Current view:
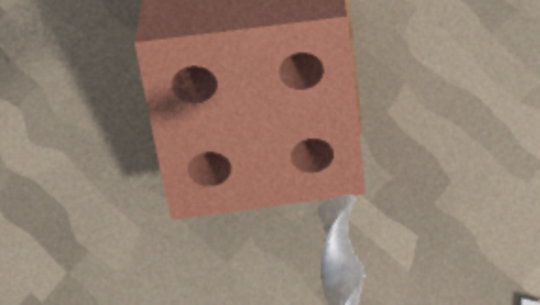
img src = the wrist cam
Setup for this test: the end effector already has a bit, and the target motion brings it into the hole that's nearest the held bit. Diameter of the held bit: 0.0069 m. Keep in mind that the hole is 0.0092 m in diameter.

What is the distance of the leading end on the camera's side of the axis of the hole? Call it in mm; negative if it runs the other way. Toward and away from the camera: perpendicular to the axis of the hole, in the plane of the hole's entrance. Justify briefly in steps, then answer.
Leading end at (336, 204), hole at (301, 71)
Gap along the axis ≈ 41.8 mm
Pushed straight in, it lands at (322, 59)
Its miss has a component of 9.7 px closer to the camera
Scale that way ≈ 4.12 px/mm
Offset = 9.7 / 4.12 = 2.4 mm
Final answer: 2.4
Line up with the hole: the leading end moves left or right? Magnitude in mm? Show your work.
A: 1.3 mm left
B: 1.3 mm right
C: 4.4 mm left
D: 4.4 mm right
Leading end at (336, 204), hole at (301, 71)
Gap along the axis ≈ 41.8 mm
Pushed straight in, it lands at (322, 59)
Its miss has a component of 21.9 px right
Scale that way ≈ 4.96 px/mm
Offset = 21.9 / 4.96 = 4.4 mm
Final answer: C
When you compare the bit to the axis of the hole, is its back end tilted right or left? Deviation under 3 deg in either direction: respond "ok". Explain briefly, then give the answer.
Leading end at (336, 204)
20 mm back along its center line: (345, 298)
If it were straight, that would be at (345, 298)
The difference has a component of 0.0 px left
At about 6.75 px/mm, that's 0.0 / 6.75 = 0.0 mm
Its back end leans asin(0.0 / 20) = 0° that way
Final answer: ok
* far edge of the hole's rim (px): (303, 89)
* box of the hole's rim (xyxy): [278, 52, 324, 90]
